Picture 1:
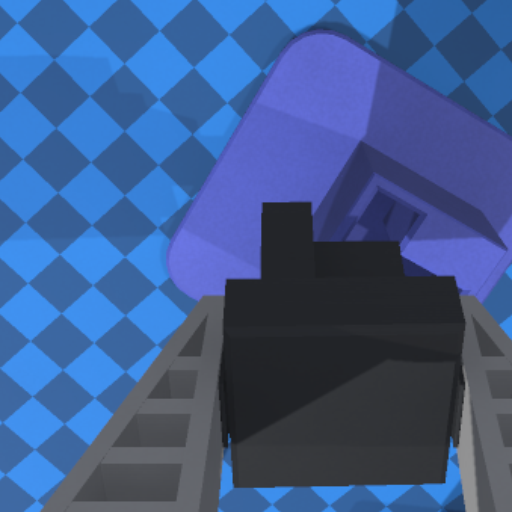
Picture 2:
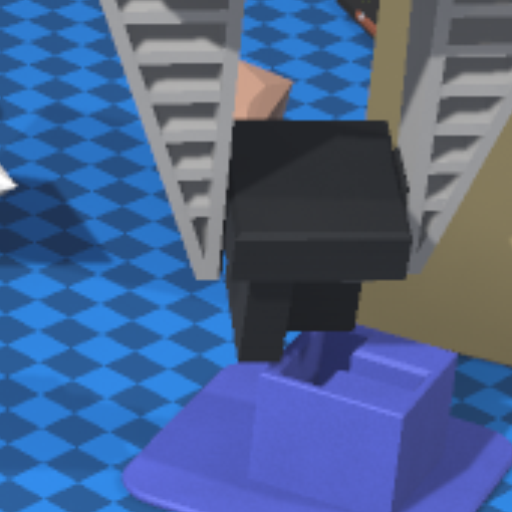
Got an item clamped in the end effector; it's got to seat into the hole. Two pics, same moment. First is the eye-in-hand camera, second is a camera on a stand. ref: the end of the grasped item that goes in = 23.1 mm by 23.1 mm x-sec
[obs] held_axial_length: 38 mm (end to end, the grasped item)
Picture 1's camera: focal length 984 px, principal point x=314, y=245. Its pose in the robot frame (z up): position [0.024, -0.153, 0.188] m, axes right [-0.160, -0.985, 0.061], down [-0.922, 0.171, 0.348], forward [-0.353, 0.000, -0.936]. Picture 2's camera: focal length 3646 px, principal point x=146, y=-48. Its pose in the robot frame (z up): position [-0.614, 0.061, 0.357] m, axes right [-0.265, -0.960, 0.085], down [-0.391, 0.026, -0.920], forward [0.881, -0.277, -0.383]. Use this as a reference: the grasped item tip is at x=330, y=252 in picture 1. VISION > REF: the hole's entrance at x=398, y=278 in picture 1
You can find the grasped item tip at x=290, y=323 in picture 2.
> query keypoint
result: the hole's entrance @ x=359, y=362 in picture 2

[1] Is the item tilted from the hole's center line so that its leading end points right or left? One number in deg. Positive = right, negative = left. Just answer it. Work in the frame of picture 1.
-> 6

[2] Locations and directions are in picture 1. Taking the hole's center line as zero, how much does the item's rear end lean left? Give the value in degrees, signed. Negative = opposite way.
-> 6

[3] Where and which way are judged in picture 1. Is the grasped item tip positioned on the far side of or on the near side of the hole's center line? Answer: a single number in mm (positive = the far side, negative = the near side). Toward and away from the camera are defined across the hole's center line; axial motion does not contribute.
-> -10.1

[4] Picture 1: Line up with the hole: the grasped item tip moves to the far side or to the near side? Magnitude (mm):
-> 10.1 mm to the far side

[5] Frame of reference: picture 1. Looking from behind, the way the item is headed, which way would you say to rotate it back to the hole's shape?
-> Clockwise.

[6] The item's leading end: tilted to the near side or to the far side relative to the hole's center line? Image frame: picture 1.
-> near side

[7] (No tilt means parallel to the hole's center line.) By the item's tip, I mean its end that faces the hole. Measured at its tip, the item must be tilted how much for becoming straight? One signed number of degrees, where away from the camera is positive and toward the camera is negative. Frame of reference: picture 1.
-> +15°
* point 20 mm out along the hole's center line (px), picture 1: x=415, y=325
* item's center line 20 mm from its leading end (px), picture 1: x=336, y=329
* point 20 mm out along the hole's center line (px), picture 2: x=371, y=268
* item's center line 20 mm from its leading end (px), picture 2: x=302, y=247
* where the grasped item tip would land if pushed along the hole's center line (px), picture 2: x=288, y=343
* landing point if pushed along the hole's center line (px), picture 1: x=328, y=244

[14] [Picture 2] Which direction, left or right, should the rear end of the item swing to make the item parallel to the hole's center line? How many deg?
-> 2° left

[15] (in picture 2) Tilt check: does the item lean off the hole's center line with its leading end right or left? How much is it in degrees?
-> 2° left
